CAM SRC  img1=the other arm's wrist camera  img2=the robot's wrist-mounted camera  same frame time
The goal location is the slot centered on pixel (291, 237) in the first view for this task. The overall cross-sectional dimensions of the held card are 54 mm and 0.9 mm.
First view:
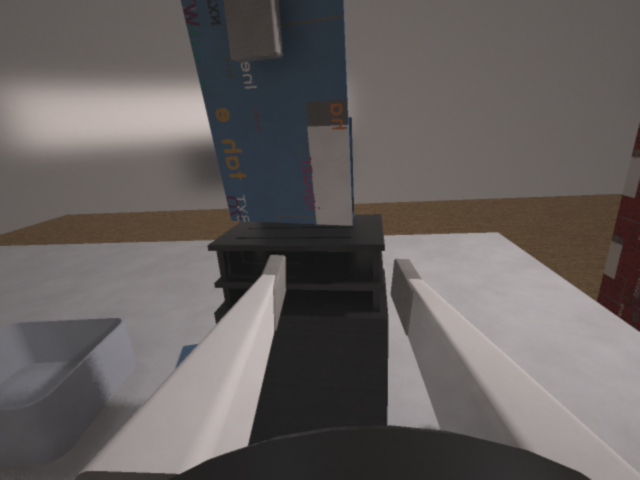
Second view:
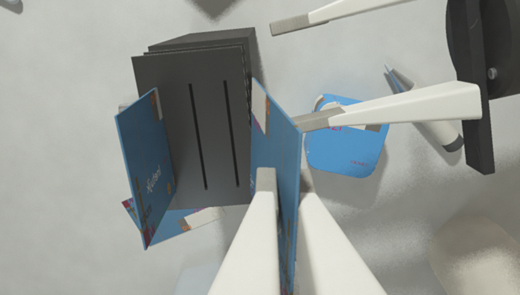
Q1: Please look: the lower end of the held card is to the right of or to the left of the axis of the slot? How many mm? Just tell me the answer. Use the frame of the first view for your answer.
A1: 0.6 mm left
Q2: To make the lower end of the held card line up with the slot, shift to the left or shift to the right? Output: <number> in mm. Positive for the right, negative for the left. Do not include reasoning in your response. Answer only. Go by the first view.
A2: 0.6
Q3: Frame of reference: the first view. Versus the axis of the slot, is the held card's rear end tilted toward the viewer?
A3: Yes
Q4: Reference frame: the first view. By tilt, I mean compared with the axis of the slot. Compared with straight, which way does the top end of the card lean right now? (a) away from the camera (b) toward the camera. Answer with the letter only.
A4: b
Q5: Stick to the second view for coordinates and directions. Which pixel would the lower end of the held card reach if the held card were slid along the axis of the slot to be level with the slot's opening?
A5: (252, 130)
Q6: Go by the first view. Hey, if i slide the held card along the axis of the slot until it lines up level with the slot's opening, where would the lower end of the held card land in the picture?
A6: (291, 245)
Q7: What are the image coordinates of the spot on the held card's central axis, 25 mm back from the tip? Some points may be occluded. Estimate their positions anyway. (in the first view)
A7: (280, 164)
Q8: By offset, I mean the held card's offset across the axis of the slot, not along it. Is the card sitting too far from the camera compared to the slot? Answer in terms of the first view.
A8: No
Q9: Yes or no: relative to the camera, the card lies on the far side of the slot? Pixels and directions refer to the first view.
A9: No
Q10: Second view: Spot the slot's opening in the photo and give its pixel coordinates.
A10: (231, 136)
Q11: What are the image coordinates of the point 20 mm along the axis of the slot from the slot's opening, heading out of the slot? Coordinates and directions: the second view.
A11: (227, 150)
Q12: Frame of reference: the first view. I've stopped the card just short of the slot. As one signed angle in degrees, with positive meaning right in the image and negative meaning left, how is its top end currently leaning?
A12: -2°
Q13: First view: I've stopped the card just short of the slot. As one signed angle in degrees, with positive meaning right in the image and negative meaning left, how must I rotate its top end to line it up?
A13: 2°
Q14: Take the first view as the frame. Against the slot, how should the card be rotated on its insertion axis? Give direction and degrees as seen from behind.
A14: Anticlockwise 7°
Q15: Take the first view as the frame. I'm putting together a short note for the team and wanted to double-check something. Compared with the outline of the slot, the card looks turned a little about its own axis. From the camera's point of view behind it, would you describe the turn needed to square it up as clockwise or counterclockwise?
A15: Counterclockwise
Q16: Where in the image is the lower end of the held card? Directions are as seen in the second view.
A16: (252, 136)
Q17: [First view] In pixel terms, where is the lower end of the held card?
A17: (289, 223)
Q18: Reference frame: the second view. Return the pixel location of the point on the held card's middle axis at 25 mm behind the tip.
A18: (259, 154)
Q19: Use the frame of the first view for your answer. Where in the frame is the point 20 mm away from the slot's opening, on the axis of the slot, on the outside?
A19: (288, 195)
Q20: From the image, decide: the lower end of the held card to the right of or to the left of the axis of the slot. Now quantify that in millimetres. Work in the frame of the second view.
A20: 9.4 mm right
